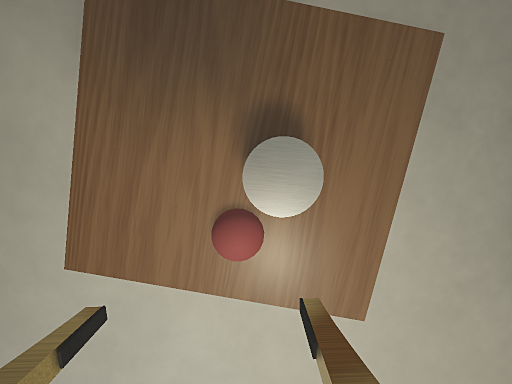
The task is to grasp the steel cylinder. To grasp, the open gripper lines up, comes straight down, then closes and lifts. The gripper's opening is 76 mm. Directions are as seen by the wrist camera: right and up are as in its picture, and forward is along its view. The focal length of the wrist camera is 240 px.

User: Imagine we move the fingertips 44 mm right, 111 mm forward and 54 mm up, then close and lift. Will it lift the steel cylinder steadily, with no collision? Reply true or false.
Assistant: true

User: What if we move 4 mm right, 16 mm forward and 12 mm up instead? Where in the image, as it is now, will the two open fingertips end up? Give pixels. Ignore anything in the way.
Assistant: (137, 270) and (302, 263)

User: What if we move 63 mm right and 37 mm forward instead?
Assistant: (264, 278) and (403, 273)
